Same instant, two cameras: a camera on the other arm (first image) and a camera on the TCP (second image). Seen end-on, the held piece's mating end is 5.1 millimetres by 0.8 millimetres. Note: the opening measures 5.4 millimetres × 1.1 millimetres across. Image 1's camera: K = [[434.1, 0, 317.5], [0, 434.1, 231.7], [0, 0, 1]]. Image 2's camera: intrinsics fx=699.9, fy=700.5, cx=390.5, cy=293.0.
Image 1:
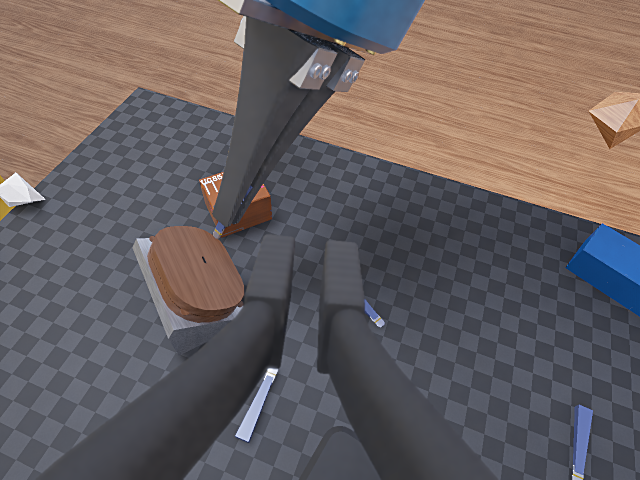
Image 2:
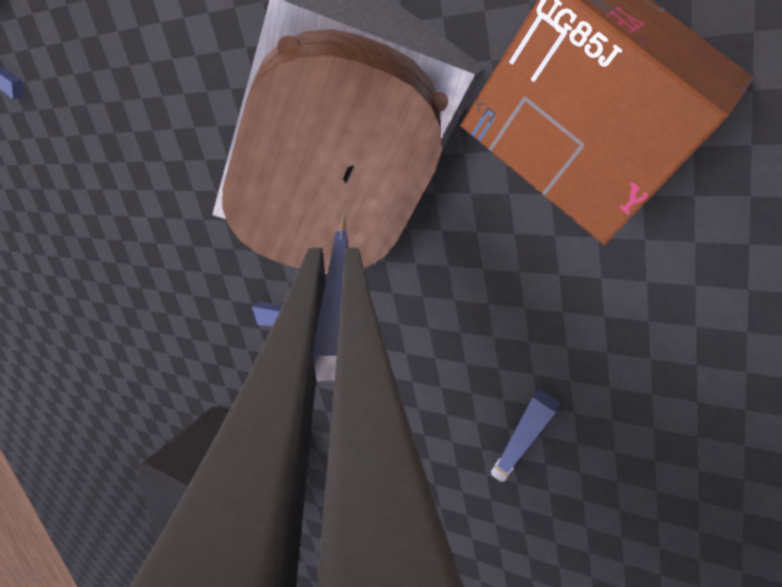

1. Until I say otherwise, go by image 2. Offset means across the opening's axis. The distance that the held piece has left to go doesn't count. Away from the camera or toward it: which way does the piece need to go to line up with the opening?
away
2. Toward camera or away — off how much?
1.5 mm toward the camera.
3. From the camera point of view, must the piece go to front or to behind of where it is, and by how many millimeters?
To behind, 1.5 mm
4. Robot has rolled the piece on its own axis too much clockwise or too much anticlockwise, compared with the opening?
anticlockwise
